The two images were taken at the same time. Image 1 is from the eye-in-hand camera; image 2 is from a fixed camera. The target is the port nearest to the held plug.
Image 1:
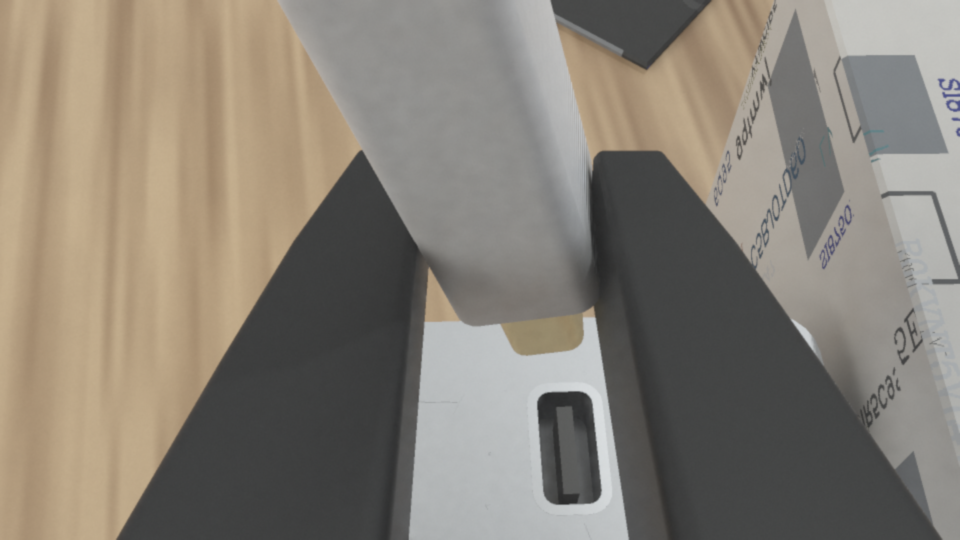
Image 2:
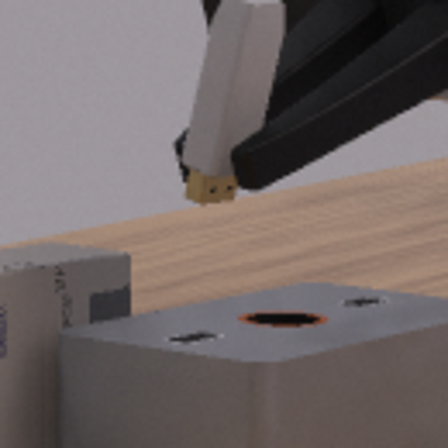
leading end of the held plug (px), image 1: (545, 284)
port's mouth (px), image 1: (568, 446)
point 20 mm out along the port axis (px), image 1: (586, 360)
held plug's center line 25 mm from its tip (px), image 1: (461, 70)
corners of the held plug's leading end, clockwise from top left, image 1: (509, 225), (576, 215), (585, 350), (511, 359)
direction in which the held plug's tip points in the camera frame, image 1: [0.25, 0.51, 0.83]
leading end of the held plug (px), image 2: (209, 198)
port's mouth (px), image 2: (194, 337)
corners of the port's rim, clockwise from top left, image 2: (165, 340), (201, 332), (222, 335), (186, 343)
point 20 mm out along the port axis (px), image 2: (194, 250)
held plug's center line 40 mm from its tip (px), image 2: (248, 28)
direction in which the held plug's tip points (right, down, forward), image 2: [-0.25, 0.92, 0.30]
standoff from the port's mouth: 32 mm
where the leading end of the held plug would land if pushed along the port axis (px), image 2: (207, 340)
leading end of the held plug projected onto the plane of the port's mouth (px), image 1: (527, 442)
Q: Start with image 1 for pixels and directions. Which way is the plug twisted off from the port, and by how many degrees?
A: Clockwise, 2°
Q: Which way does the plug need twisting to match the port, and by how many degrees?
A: Counterclockwise, 2°
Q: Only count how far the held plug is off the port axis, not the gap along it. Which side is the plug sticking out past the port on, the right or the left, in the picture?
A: left
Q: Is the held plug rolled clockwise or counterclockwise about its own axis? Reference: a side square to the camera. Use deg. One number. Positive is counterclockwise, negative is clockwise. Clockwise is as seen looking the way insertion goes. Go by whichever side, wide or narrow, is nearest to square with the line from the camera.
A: -16
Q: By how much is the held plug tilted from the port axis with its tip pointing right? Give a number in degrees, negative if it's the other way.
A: +14
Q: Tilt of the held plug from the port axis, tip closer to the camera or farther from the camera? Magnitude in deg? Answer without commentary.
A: farther, 3°
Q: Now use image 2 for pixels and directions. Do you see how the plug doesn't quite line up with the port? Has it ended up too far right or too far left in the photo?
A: It's ended up too far right.
